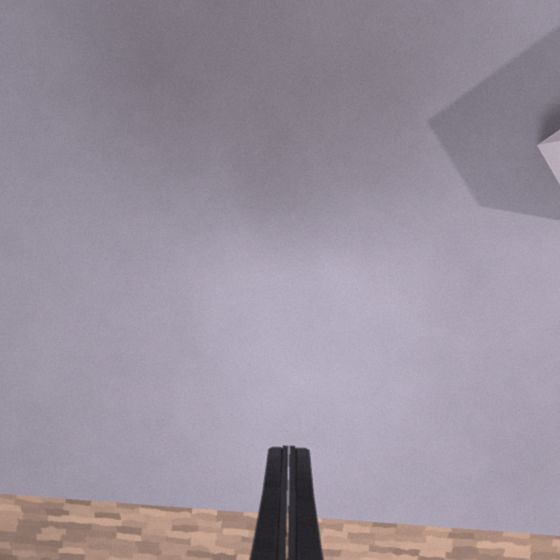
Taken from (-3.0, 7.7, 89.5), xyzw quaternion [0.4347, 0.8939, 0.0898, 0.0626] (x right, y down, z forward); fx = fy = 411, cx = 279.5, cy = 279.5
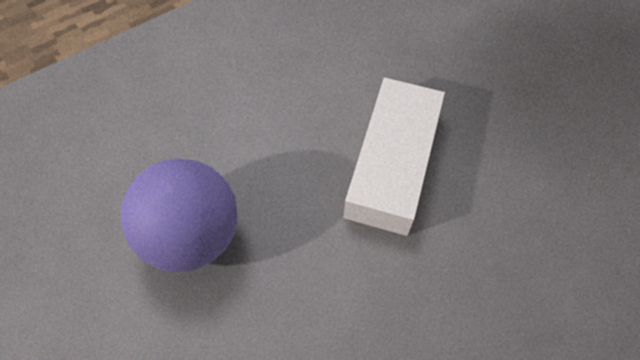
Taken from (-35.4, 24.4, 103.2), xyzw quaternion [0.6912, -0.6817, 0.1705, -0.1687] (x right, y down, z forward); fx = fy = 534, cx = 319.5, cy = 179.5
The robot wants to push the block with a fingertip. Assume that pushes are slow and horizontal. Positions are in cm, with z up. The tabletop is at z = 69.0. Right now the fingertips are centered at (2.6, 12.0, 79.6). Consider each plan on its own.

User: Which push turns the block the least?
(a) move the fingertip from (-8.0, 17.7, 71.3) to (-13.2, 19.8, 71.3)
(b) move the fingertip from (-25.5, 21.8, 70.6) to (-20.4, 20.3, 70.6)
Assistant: (b)

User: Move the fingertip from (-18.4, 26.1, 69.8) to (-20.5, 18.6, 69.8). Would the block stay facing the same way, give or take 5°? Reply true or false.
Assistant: false

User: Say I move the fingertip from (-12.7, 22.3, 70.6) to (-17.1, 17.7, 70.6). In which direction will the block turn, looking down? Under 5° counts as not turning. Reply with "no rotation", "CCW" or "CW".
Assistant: CW

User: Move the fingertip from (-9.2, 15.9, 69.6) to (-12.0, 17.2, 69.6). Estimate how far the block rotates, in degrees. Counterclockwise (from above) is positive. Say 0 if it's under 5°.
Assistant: 0

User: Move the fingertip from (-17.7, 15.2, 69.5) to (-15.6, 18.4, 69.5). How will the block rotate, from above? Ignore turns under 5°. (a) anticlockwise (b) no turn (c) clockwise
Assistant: a
